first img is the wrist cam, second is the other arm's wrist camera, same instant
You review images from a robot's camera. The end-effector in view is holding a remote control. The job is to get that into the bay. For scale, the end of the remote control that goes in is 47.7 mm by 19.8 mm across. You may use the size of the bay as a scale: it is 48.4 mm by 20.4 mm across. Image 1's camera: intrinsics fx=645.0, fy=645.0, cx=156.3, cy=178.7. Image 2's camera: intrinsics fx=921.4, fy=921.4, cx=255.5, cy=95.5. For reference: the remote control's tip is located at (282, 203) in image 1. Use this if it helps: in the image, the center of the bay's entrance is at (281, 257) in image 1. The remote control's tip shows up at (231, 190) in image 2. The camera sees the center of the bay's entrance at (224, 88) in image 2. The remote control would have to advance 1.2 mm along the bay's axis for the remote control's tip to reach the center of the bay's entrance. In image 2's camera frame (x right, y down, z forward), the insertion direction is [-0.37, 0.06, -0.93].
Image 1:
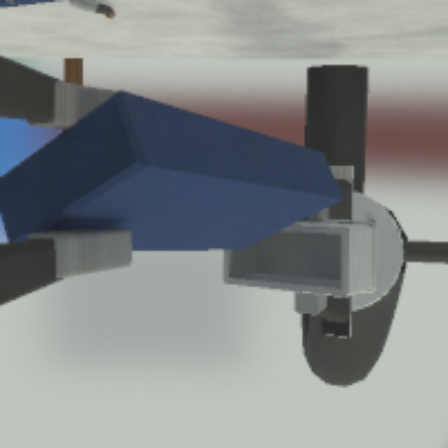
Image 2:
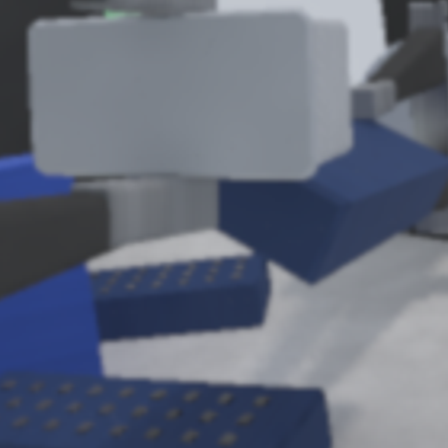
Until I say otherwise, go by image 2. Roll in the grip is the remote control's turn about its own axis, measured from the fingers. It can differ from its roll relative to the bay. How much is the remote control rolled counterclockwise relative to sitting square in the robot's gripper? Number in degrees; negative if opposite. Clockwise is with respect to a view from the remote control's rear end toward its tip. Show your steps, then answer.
Across its tip, its midline runs from (216, 225) to (248, 154)
Square in the fingers, that would run from (232, 230) to (231, 150)
So it's rolled about 27° counterclockwise
Answer: 27
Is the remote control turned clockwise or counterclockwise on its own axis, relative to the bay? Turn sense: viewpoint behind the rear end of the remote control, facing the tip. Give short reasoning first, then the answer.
Across its tip, its midline runs from (216, 225) to (248, 154)
Matched to the bay, that would run from (232, 230) to (231, 150)
So it's rolled about 27° counterclockwise
Answer: counterclockwise
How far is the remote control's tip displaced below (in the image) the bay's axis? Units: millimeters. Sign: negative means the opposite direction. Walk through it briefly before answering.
Tip at (231, 190), bay at (224, 88)
Gap along the axis ≈ 1.2 mm
Pushed straight in, it lands at (229, 191)
Its miss has a component of 100.8 px down in the image
Scale that way ≈ 4.8 px/mm
Offset = 100.8 / 4.8 = 21.0 mm
Answer: 21.0
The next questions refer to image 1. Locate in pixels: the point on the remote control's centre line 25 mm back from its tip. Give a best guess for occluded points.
(252, 199)
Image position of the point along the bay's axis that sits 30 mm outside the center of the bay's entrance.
(245, 262)
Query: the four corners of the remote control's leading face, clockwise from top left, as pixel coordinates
(229, 208), (322, 157), (340, 197), (243, 245)
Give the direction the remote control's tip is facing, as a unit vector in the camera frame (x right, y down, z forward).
[0.59, 0.08, 0.80]
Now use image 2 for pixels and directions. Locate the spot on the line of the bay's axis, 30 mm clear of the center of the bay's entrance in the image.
(274, 82)
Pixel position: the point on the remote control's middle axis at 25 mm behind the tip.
(274, 180)
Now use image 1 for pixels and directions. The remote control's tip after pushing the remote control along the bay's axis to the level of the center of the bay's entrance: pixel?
(283, 203)
